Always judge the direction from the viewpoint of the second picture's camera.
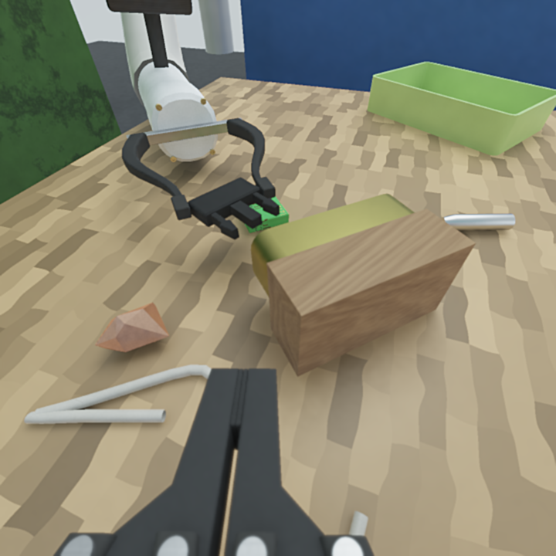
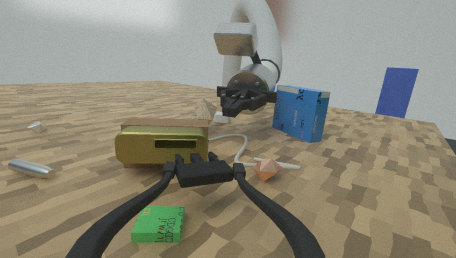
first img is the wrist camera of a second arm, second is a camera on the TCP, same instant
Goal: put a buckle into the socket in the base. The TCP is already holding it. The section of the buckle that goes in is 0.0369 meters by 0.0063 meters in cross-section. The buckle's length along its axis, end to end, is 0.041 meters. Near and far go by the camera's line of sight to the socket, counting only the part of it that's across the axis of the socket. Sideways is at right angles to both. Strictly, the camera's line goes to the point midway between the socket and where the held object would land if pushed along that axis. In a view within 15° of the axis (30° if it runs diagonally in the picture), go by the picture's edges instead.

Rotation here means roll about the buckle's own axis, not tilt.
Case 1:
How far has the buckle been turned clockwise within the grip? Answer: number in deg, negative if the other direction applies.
2.2
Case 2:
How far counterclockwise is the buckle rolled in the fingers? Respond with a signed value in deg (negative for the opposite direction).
-2.2
